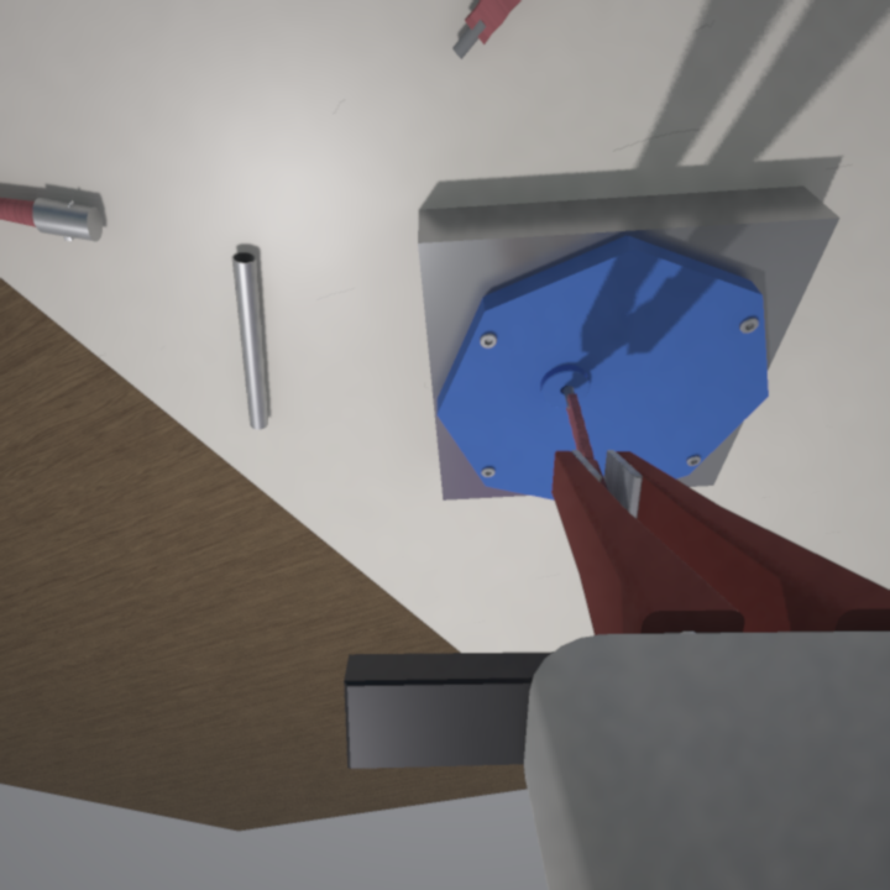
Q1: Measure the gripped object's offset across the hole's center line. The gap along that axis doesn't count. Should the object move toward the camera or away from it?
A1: away
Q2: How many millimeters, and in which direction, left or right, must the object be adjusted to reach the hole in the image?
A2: 1 mm, left
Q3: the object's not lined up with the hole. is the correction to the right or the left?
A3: to the left
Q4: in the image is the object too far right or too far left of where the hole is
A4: too far right
